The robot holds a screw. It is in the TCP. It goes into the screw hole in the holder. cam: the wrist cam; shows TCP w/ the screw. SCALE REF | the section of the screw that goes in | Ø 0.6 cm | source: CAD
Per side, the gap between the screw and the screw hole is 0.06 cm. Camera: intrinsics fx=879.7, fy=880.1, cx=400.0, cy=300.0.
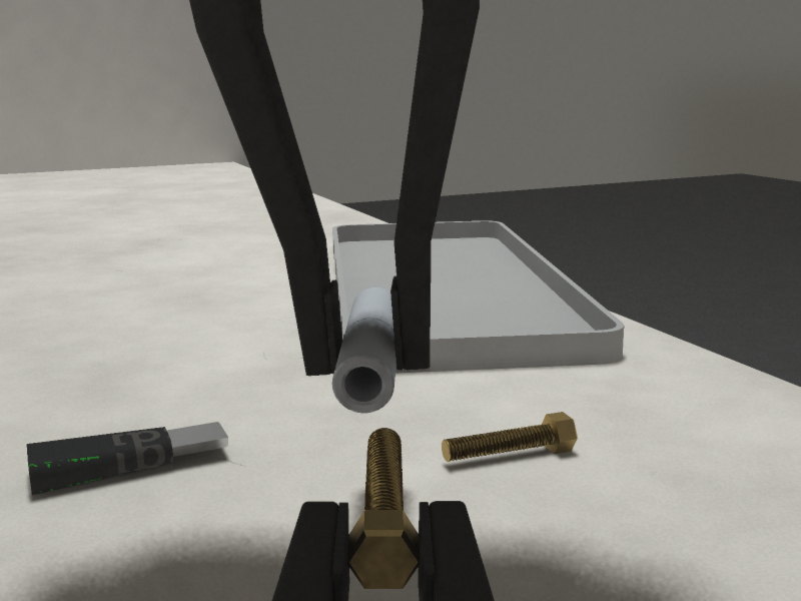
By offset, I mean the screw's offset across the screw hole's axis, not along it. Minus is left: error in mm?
5 mm
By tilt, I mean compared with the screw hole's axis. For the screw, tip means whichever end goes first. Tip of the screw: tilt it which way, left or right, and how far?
3° to the right
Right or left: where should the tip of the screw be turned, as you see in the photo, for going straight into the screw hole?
right
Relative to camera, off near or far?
Far
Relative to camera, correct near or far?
Near
